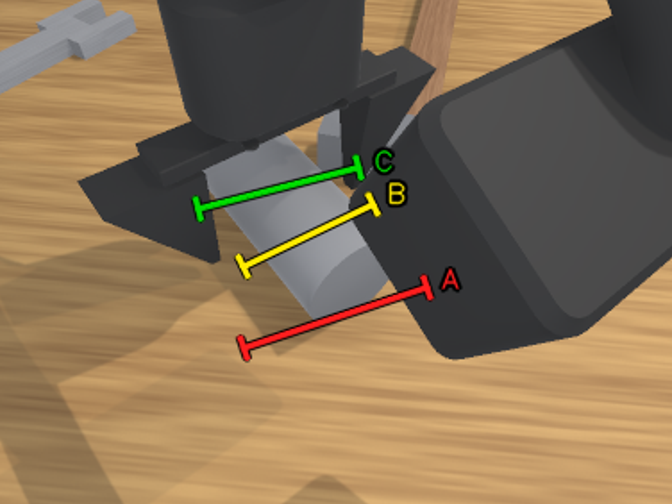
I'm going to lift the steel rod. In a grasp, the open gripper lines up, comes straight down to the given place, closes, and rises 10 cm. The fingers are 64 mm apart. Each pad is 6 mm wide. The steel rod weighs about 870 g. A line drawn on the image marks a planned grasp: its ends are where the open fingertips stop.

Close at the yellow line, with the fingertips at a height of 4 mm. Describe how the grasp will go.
It's held firmly, and lifts cleanly.
